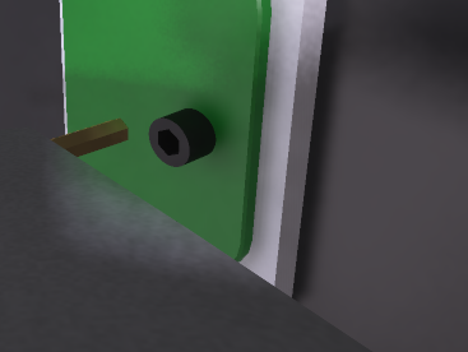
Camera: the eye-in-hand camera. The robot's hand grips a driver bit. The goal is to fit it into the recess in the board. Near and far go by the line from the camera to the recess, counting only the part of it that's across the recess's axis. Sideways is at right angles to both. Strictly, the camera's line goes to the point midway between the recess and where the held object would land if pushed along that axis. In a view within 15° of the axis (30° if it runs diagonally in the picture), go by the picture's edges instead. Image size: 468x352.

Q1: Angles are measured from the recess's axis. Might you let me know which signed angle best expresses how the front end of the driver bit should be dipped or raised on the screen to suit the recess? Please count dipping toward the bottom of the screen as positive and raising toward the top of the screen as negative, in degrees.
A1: -2°
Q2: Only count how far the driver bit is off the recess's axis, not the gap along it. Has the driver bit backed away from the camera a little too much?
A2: No
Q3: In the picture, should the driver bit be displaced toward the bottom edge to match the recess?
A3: Yes
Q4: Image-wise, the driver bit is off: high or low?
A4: High
